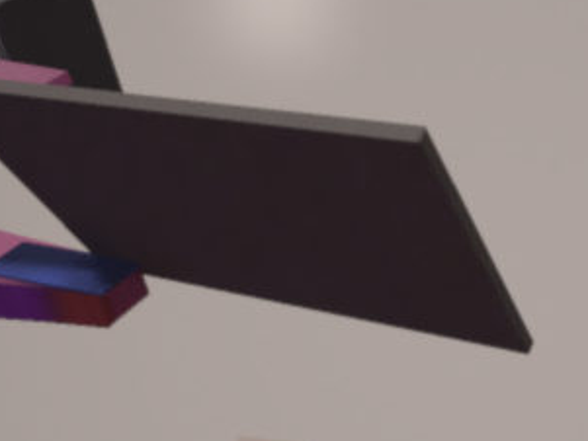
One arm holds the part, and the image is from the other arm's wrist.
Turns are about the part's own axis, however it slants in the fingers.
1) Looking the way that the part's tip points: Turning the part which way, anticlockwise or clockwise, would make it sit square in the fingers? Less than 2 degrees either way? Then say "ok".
anticlockwise
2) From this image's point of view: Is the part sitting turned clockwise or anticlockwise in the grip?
anticlockwise
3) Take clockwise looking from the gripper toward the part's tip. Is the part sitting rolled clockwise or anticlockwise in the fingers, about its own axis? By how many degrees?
clockwise, 23 degrees
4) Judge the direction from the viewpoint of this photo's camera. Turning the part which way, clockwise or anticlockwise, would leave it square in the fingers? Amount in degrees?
clockwise, 23 degrees
